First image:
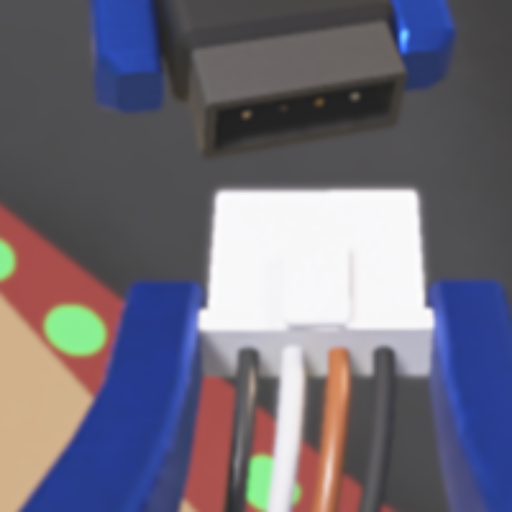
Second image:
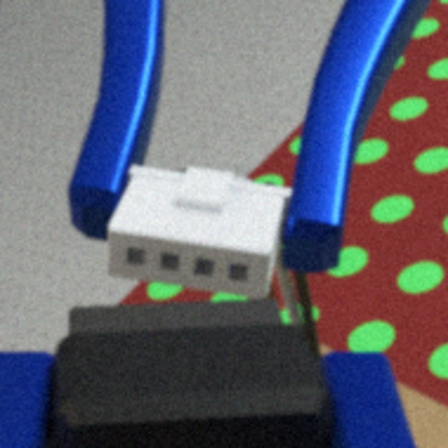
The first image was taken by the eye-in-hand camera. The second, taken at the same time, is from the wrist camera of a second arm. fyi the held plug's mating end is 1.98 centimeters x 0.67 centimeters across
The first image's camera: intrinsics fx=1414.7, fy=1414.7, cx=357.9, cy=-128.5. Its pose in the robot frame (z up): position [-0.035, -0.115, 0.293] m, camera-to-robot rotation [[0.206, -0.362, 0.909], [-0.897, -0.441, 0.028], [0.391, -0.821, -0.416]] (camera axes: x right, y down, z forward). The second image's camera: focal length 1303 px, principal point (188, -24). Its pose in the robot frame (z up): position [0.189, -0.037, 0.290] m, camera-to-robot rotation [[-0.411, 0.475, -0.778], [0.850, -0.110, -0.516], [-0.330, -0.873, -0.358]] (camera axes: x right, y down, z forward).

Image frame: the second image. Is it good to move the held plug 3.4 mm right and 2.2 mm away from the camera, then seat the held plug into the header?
No. That move goes the wrong way. Swing the held plug's rear end 17 deg left and 3 deg away from the camera, pivoting on its leading end. Turn it 4 deg clockwise, as seen from its rear end. Shift the held plug 3.4 mm left and 2.2 mm away from the camera. Then guide it straight in.
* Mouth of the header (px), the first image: (305, 115)
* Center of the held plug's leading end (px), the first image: (316, 212)
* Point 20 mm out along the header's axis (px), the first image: (356, 269)
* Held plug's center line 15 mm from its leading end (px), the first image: (316, 337)
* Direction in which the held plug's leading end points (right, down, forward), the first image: [-0.02, -0.59, 0.81]
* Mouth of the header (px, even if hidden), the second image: (173, 343)
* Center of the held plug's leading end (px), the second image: (186, 264)
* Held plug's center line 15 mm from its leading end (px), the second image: (207, 207)
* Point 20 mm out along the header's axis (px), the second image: (159, 268)
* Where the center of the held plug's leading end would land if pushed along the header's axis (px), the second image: (199, 318)
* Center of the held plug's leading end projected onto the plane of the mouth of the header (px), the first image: (282, 103)
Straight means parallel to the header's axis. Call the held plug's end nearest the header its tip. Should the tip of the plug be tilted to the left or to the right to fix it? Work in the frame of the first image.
The tip should be tilted to the left.
